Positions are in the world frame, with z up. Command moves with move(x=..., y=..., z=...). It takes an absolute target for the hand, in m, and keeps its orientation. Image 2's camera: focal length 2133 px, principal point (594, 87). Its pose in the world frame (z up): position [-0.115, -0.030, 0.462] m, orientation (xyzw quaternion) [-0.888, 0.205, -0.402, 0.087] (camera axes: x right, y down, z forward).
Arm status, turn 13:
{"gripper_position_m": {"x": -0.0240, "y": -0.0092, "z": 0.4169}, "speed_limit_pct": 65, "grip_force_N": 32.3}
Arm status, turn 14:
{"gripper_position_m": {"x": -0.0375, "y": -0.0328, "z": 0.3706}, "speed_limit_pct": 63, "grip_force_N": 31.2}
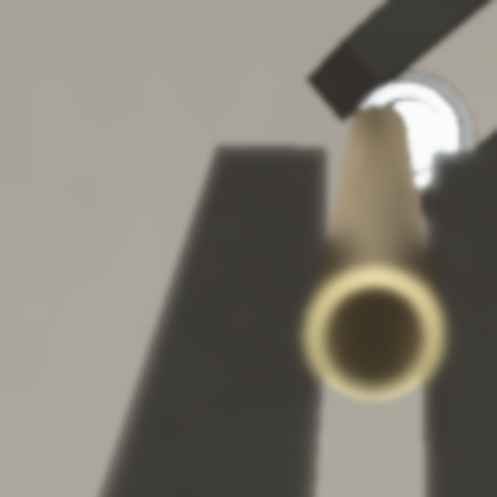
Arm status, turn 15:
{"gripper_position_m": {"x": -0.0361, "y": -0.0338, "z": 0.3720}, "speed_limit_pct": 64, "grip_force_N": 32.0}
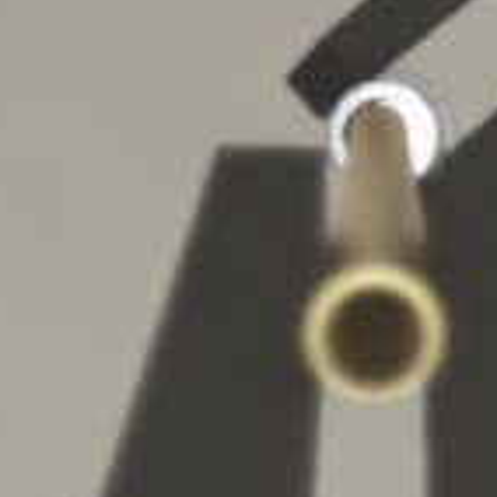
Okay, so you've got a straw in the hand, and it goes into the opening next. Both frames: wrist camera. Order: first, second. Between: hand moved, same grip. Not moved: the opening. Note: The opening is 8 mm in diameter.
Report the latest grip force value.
32.0 N

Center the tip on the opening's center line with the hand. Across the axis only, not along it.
move(x=-0.0362, y=-0.0341, z=0.3719)

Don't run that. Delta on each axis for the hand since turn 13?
{"x": -0.0121, "y": -0.0246, "z": -0.0449}

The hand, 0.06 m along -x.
move(x=-0.0961, y=-0.0338, z=0.3720)
